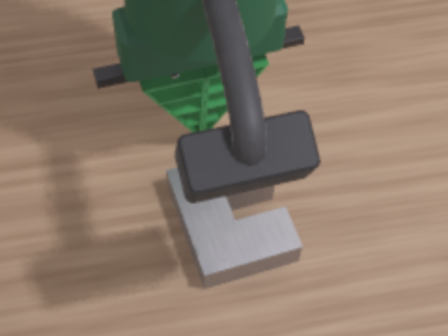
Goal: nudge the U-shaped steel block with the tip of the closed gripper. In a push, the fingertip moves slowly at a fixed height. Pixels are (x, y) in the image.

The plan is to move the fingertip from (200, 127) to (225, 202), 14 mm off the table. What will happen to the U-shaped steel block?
It slides along with almost no turn.

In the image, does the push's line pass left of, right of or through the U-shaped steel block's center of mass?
Through it

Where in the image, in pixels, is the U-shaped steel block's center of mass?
(229, 216)
